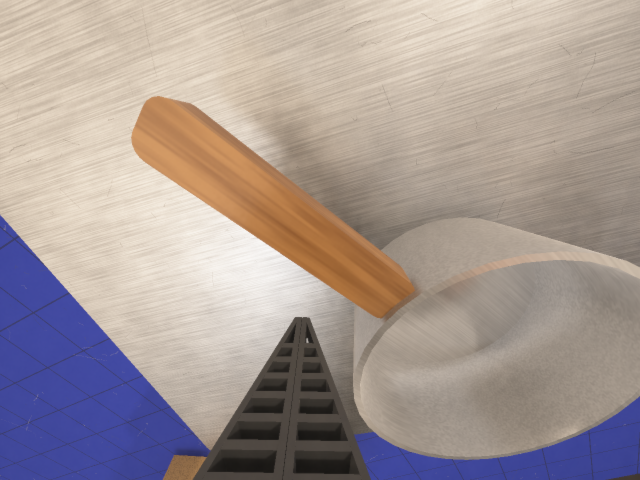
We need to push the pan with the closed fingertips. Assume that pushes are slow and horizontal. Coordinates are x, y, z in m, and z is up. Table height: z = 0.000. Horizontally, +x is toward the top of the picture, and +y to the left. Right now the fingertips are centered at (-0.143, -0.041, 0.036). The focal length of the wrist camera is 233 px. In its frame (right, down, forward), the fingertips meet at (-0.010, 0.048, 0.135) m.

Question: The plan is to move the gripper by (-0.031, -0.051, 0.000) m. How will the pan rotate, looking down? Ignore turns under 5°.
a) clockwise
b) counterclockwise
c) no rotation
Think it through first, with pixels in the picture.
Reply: The push goes from (302, 323) to (384, 362).
In the picture, it goes mostly right.
The center of mass is at (452, 318). Projected to the push's height, it's at (463, 334).
The push's line passes below the center of mass.
Pushing right, below the center of mass, turns it counterclockwise.
Answer: b

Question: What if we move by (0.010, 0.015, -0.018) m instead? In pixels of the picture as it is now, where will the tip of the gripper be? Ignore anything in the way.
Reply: (280, 291)

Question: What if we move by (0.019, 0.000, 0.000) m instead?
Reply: (301, 297)

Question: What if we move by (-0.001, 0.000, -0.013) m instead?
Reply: (304, 309)

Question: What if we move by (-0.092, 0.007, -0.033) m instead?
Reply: (300, 375)
